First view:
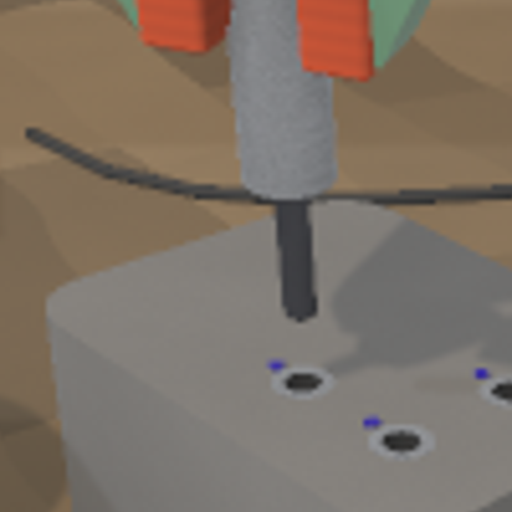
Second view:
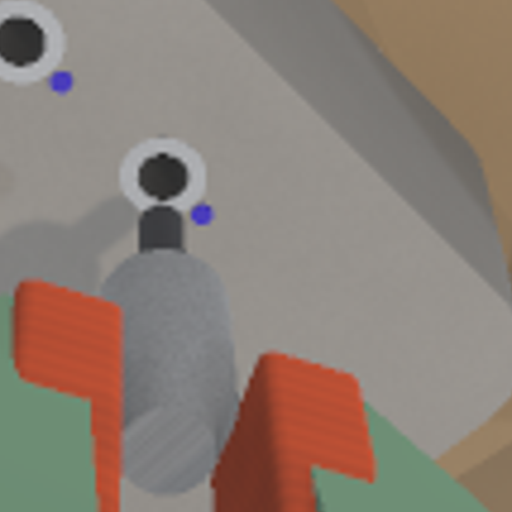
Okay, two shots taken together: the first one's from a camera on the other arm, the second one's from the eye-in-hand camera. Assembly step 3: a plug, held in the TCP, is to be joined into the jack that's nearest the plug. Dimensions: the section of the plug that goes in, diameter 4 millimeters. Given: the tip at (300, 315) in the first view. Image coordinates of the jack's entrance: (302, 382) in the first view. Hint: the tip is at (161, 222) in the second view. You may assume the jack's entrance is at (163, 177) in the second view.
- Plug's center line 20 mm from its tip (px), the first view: (288, 160)
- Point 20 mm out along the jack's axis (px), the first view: (297, 230)
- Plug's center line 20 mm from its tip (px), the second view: (163, 321)
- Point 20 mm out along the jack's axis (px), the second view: (158, 282)
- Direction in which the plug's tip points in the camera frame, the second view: [-0.05, -0.45, 0.89]
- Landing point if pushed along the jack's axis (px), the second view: (163, 177)
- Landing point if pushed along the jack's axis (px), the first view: (302, 382)
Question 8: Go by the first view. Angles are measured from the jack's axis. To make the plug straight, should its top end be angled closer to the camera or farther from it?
It should be angled farther from the camera.
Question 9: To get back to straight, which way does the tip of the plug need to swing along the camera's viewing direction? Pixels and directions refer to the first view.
Toward the camera
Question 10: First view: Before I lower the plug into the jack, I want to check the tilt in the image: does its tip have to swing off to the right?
No
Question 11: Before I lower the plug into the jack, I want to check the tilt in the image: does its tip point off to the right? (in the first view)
Yes
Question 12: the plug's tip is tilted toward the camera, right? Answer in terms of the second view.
no
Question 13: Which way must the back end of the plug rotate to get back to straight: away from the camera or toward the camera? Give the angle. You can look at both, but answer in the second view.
Away from the camera, 4°
